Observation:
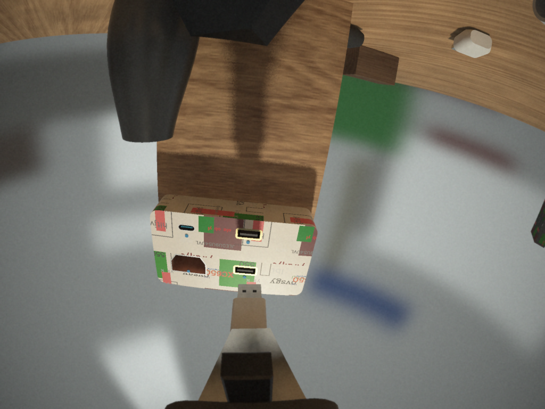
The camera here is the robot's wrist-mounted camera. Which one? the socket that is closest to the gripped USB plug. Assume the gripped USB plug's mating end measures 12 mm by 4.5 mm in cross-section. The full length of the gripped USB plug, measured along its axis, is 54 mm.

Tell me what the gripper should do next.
Tilt the gripped USB plug's tail end 3° away from the camera, pivoting on its tip. Turn it 6° clockwise, as seen from its tail end. Shift the gripped USB plug 3 mm left and 5 mm away from the camera. Then slide it straight in.
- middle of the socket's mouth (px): (245, 270)
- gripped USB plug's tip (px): (249, 287)
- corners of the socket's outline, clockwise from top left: (235, 266), (255, 268), (255, 274), (234, 272)
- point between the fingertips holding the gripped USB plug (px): (251, 339)
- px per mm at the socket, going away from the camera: 1.3
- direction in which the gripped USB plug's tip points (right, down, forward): [-0.05, -0.39, 0.92]
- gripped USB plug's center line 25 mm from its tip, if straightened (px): (248, 323)
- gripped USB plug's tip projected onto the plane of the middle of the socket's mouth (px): (250, 264)
